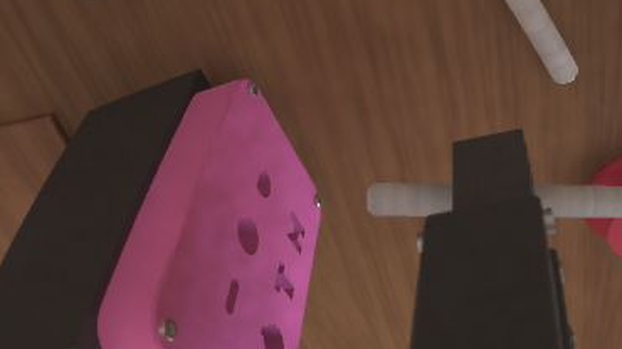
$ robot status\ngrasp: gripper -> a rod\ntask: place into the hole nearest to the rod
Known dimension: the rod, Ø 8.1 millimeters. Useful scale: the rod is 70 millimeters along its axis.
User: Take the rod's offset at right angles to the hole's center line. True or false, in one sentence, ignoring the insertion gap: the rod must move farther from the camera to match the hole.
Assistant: False, it must not move farther from the camera.

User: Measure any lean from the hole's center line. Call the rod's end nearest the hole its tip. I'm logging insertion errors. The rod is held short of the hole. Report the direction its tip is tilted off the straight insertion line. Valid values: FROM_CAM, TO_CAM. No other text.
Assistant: TO_CAM

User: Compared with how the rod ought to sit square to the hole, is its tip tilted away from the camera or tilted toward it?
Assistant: Toward it

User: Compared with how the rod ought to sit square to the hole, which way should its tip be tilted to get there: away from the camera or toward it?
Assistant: Away from the camera

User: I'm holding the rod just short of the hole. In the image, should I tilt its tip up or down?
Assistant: Down

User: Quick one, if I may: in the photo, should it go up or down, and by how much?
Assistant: Down, 2.7 mm

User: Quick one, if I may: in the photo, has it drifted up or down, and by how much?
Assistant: Up, 2.7 mm

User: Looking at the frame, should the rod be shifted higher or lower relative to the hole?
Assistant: Lower
